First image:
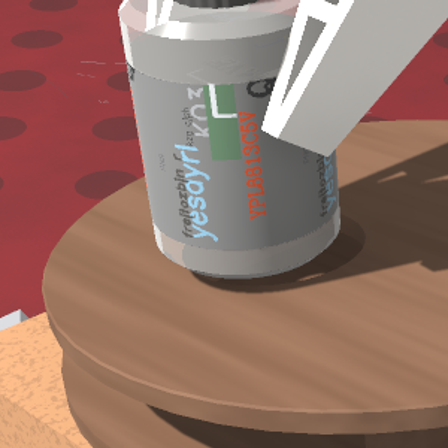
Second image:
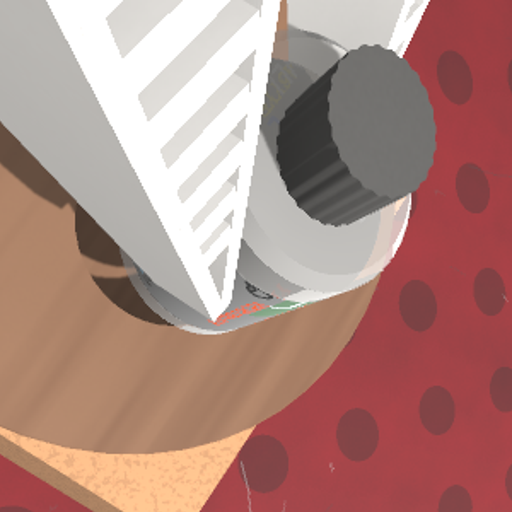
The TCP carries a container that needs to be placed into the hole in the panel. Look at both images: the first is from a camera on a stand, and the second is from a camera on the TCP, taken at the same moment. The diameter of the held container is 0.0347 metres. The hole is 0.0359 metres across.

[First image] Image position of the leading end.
(249, 236)
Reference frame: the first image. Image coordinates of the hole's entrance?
(274, 243)
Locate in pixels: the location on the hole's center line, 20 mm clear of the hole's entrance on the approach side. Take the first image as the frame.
(262, 146)
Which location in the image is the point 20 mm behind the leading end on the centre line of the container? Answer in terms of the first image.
(238, 139)
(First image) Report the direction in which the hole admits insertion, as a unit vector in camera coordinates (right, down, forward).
[0.05, 0.86, 0.51]
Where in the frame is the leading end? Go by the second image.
(198, 249)
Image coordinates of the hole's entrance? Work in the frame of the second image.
(164, 236)
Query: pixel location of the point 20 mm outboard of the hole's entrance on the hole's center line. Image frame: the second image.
(194, 208)
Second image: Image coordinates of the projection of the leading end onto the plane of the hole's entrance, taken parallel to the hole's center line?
(191, 254)
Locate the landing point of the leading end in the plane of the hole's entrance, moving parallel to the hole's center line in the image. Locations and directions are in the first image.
(252, 256)
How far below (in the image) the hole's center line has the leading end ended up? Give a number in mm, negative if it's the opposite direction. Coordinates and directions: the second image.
2.9
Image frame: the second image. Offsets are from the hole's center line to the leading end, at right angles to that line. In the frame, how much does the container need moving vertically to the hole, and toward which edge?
2.9 mm, toward the top edge
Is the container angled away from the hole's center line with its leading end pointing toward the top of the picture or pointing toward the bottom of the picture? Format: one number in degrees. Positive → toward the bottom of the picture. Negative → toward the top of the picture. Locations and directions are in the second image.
3
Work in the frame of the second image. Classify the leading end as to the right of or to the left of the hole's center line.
right
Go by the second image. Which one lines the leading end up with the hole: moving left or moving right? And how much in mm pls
left, 5.9 mm
